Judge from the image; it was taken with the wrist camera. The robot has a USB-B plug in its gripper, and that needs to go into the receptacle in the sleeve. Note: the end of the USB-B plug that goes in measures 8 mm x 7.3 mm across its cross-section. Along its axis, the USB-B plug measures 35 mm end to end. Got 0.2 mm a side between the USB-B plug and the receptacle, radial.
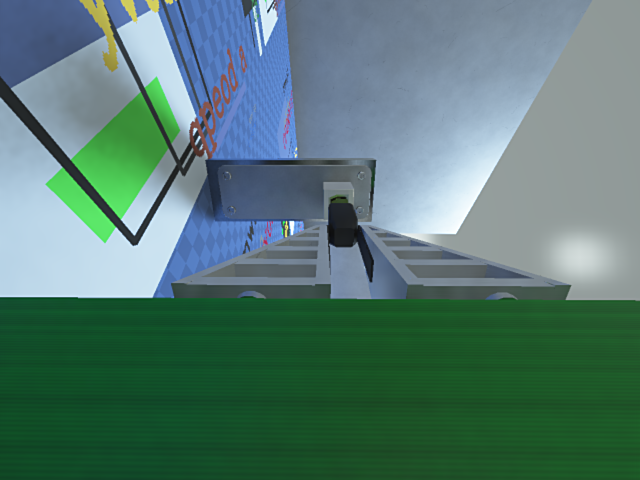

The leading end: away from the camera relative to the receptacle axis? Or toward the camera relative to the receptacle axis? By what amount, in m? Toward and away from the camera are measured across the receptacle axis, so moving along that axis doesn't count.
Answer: toward, 0.002 m

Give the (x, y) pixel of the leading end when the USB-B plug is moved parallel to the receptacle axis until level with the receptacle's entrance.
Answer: [338, 201]

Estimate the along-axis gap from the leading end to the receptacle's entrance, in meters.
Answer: 0.010 m

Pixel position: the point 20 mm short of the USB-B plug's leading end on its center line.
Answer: [341, 222]

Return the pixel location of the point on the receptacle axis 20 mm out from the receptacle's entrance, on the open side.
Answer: [340, 217]

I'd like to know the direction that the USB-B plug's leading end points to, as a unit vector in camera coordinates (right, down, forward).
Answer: [0.02, -0.41, 0.91]

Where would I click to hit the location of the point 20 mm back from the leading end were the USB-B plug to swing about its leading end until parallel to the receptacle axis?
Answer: [341, 221]

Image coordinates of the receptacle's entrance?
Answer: [338, 205]

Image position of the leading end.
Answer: [339, 207]
